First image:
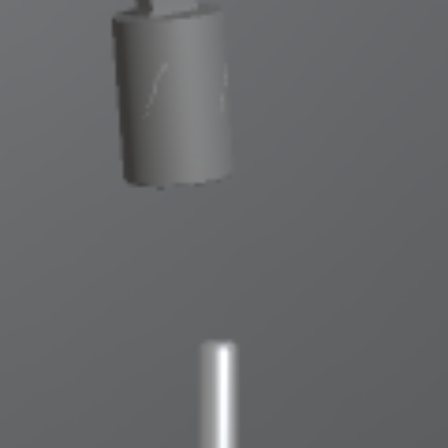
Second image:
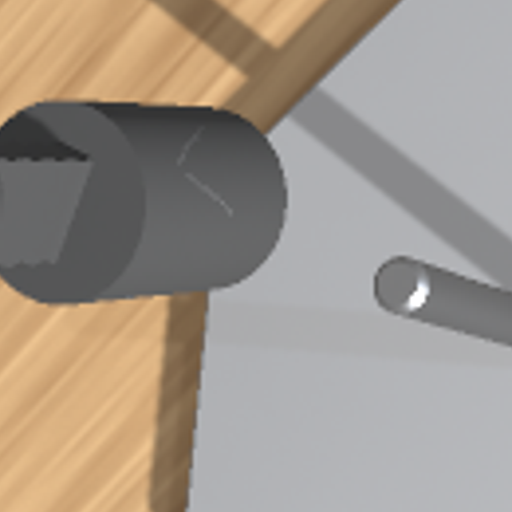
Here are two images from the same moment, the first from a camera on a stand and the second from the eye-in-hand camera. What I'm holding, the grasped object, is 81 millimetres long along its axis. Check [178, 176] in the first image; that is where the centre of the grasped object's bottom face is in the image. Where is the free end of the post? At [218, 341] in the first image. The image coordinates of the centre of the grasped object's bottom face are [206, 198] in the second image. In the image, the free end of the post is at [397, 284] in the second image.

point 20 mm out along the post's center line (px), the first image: [218, 205]
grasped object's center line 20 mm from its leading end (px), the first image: [169, 43]
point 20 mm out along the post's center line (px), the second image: [307, 256]
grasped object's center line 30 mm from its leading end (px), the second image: [19, 203]
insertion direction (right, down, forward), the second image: [0.54, 0.14, 0.83]
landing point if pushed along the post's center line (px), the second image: [321, 237]
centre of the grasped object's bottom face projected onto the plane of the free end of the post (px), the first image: [178, 336]

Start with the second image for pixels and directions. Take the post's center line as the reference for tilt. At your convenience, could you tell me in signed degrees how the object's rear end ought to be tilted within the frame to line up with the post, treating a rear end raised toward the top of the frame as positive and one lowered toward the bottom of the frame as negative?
+10°

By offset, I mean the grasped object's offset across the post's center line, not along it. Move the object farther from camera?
No

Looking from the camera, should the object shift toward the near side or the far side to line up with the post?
Near side

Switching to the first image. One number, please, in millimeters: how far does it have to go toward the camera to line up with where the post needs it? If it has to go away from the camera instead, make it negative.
+7.5 mm
